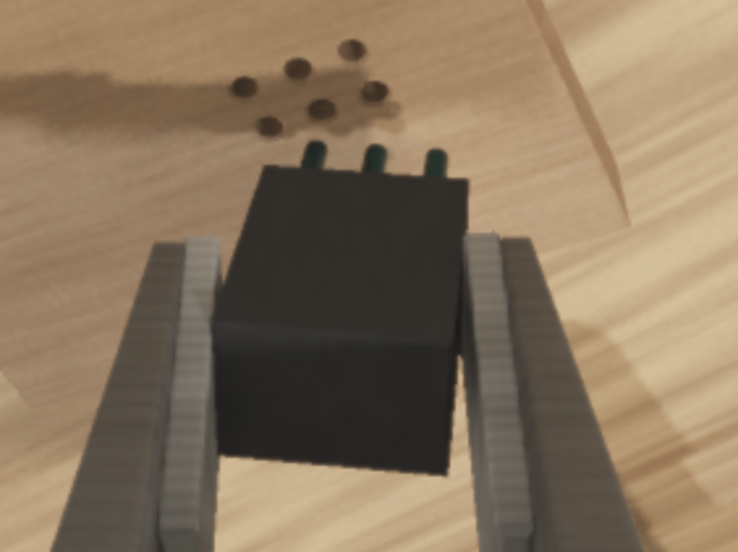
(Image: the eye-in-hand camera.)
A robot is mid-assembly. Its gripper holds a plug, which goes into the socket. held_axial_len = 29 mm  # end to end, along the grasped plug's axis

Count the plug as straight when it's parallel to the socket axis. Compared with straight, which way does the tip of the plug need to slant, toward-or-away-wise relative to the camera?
Toward the camera

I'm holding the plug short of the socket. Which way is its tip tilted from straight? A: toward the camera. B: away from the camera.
B

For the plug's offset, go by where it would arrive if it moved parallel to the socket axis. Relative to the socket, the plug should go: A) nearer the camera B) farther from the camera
A

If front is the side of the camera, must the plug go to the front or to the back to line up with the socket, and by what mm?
To the front, 3.0 mm.

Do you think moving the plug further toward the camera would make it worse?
No

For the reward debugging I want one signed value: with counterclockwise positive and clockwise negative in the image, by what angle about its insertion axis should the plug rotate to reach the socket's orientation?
23°

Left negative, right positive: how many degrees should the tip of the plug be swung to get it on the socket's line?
-8°

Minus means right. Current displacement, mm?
-5.6 mm
